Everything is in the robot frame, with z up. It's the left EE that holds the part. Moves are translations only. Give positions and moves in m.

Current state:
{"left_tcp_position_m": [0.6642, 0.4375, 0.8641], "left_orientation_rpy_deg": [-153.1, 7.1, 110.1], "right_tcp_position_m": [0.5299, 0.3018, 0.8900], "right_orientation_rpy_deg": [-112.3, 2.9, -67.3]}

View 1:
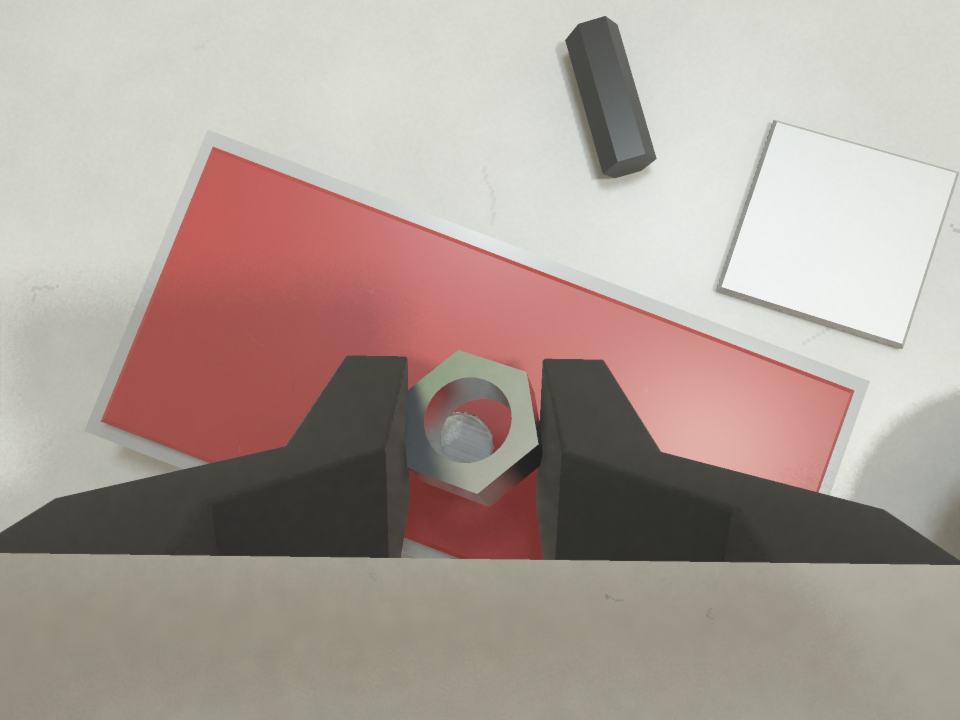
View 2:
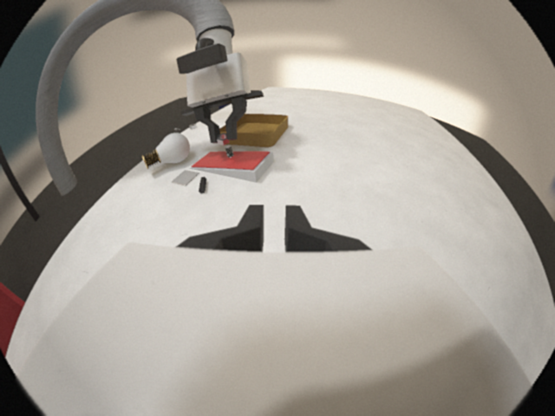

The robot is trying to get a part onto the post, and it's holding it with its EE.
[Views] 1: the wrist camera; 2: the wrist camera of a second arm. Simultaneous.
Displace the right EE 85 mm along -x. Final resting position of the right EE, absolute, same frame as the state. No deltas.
[0.4449, 0.3018, 0.8900]
